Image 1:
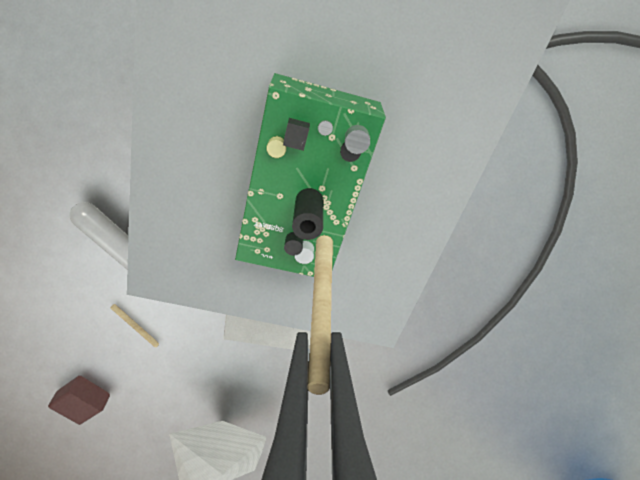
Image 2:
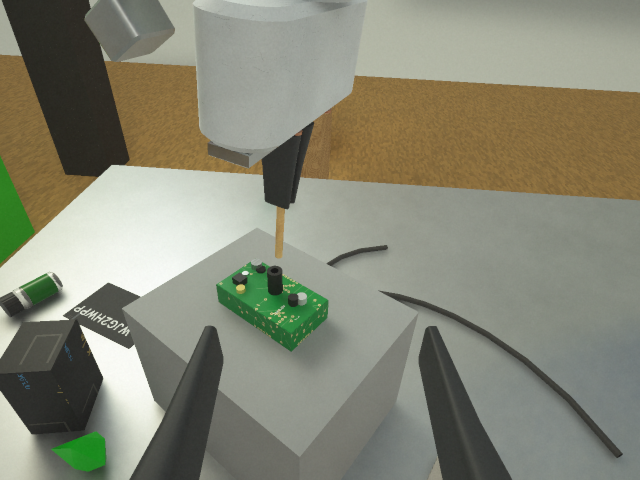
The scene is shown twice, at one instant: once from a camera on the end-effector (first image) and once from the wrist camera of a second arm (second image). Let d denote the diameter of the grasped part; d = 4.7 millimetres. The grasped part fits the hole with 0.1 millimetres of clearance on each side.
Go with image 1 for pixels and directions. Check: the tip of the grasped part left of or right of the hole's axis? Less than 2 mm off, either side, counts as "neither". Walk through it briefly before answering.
Tip at [324, 241], hole at [307, 226]
Gap along the axis ≈ 7.5 mm
Pushed straight in, it lands at [324, 227]
Its miss has a component of 16.8 px right
Scale that way ≈ 3.3 px/mm
Offset = 16.8 / 3.3 = 5.1 mm
Final answer: Right
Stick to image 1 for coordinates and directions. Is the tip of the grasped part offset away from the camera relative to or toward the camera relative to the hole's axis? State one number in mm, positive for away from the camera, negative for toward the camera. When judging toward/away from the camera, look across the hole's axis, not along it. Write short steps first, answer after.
Image 1: tip at [324, 241], hole at [307, 226]
Image 2: tip at [278, 256], hole at [274, 270]
Let g be the gap along the axis, d the offset away from image 1's camera, and s the offset to the right in image 1
s ≈ 5.1 mm
In image 1 it looks 3.9 mm out along the axis: 0.53 g + 0.85 d - 0.03 s = 3.9
In image 2 it looks 8.5 mm out along the axis: 0.76 g - 0.34 d + 0.55 s = 8.5
Solving: g = 7.5 mm, d = 0.1 mm
Final answer: 0.1
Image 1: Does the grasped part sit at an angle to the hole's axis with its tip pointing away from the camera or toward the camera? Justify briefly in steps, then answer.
If it were straight, the grasped part would be seen about 34° from end-on
It's seen about 38° from end-on
Its back end leans 38 - 34 = 4° away from the camera, so its tip points toward the camera
Final answer: Toward
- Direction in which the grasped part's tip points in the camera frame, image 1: [0.03, -0.61, 0.79]
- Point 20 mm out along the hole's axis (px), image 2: [273, 244]
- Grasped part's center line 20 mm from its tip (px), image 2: [279, 230]
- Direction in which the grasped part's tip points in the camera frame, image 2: [-0.10, 0.77, 0.63]
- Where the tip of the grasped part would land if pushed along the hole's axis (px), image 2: [278, 265]
